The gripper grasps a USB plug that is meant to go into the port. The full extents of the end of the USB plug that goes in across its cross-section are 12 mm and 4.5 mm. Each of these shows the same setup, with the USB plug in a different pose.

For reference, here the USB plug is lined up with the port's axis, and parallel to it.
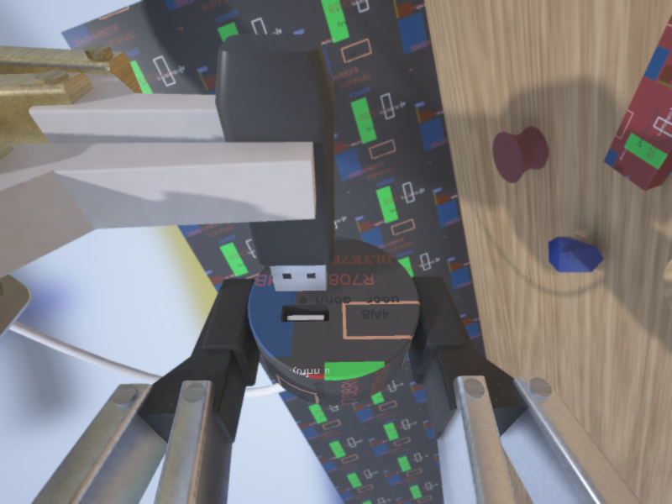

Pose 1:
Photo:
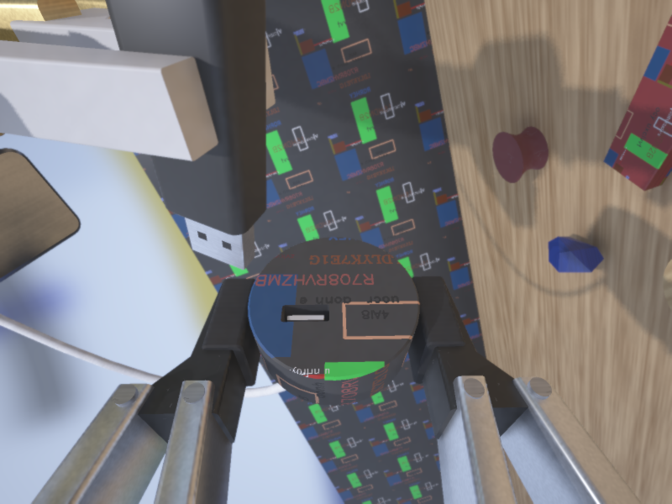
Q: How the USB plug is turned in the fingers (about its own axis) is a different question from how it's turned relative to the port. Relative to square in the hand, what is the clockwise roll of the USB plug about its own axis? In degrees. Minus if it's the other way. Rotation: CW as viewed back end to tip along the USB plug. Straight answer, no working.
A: 0

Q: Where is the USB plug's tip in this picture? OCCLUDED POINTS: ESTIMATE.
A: (224, 253)

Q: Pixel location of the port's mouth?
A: (305, 313)

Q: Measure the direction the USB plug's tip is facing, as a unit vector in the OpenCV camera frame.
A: [-0.16, 0.68, 0.72]

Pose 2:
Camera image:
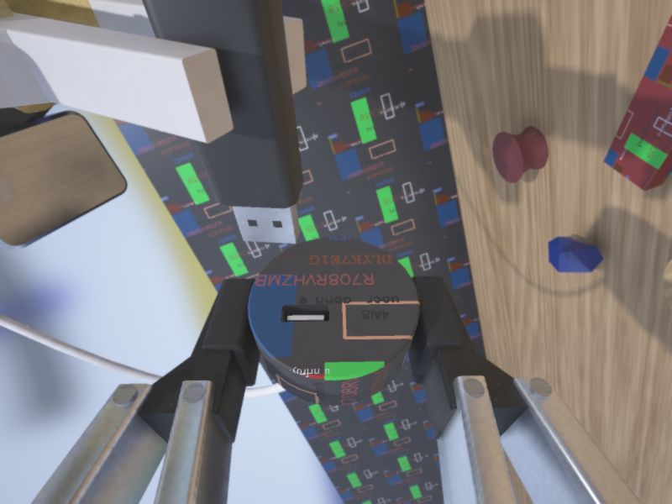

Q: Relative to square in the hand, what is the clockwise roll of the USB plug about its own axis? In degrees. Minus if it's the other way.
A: -23

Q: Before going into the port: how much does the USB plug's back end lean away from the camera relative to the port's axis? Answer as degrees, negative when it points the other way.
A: 0

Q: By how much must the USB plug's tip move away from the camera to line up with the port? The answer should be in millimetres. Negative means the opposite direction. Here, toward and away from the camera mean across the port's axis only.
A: -6.6

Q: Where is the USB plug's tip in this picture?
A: (272, 236)

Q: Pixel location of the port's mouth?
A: (305, 313)

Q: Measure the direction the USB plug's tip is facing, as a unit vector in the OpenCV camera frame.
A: [0.02, 0.69, 0.73]

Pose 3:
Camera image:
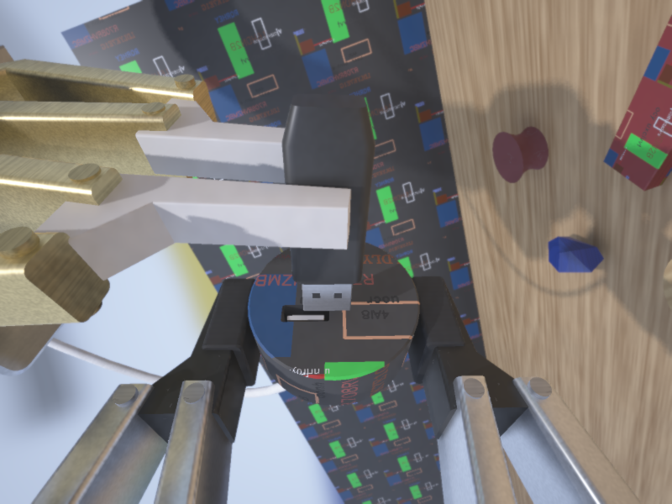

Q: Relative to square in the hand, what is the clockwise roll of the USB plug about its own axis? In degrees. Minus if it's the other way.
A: -8

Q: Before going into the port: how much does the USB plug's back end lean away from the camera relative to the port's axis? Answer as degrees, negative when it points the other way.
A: 8

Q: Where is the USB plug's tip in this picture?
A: (326, 304)

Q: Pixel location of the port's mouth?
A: (305, 313)

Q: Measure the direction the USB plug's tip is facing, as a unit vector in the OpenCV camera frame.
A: [-0.03, 0.78, 0.63]

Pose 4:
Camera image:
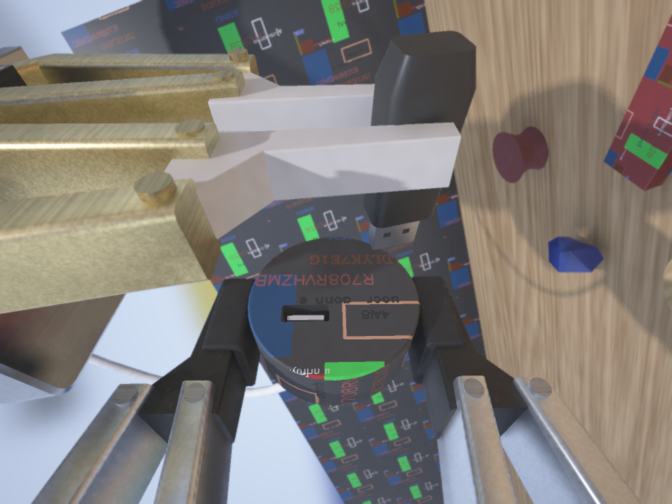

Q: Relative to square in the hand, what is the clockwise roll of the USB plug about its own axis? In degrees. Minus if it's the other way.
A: -14

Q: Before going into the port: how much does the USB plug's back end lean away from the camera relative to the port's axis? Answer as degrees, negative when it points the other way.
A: -7

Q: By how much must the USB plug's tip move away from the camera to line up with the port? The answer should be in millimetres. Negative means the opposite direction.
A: -18.6

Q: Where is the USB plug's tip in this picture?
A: (390, 240)

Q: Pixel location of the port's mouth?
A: (305, 313)

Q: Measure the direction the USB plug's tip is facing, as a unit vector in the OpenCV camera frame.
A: [-0.01, 0.60, 0.80]

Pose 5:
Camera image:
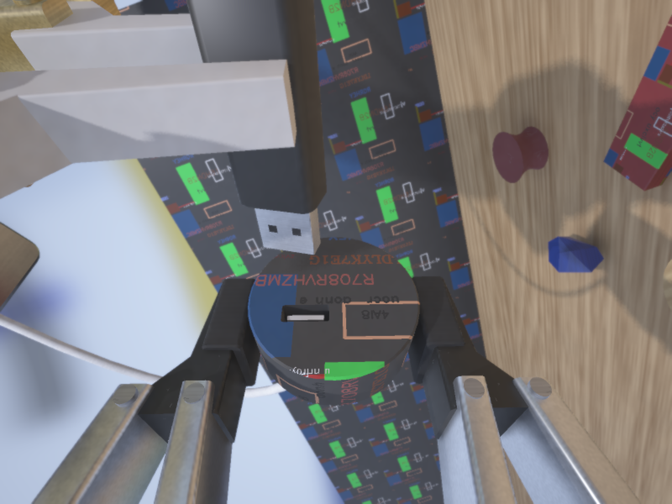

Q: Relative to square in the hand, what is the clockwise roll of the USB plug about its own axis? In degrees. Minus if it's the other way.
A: 16

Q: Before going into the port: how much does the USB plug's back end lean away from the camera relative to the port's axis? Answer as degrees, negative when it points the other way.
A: 8

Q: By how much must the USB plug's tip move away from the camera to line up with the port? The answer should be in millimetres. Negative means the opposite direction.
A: -3.6

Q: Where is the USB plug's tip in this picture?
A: (292, 245)

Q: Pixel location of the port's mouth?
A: (305, 313)

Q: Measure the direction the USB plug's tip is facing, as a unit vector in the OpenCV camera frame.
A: [0.04, 0.77, 0.63]

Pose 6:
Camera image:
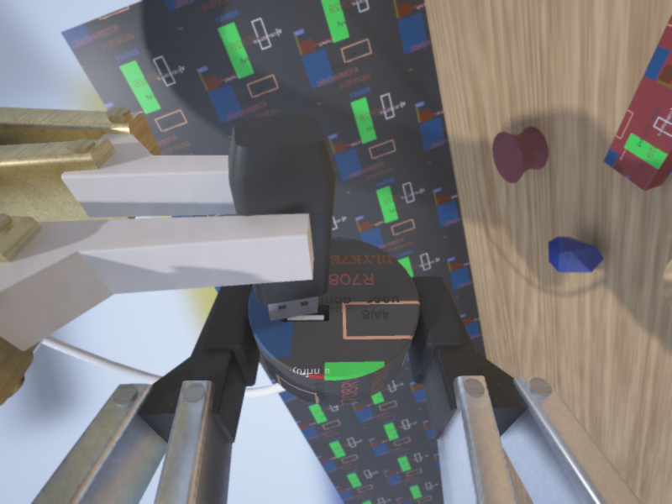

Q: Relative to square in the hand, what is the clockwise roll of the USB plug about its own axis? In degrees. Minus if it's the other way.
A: -13

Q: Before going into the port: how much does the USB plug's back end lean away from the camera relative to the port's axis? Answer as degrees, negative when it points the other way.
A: -4

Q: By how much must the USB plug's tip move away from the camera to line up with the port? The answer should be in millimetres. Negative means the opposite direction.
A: 0.3

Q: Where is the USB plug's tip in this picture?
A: (293, 309)

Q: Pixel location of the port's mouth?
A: (305, 313)

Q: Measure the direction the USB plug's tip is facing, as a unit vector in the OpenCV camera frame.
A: [-0.07, 0.64, 0.76]

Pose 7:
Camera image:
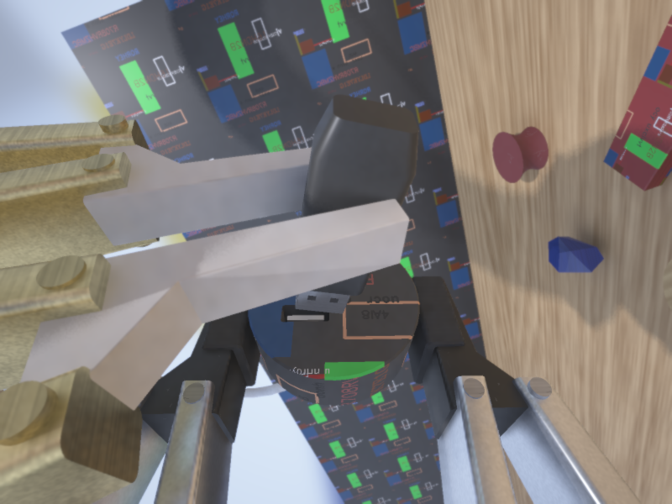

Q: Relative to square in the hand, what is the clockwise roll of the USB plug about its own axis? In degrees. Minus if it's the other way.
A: 17

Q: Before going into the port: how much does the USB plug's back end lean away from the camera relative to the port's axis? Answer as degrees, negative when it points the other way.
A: -3

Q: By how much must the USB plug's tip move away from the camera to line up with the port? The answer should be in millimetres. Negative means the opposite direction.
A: 1.5

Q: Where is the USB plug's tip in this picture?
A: (319, 304)

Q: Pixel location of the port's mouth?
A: (305, 313)

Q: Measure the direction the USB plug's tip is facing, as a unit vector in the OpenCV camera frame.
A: [-0.20, 0.66, 0.73]
